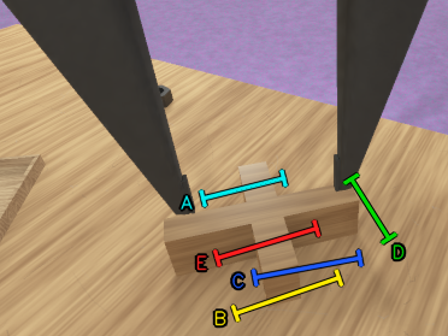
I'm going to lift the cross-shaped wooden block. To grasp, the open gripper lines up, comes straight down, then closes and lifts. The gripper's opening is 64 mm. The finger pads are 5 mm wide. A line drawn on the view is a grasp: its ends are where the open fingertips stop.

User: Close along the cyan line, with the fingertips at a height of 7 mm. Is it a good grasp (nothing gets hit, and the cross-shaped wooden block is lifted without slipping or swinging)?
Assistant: No
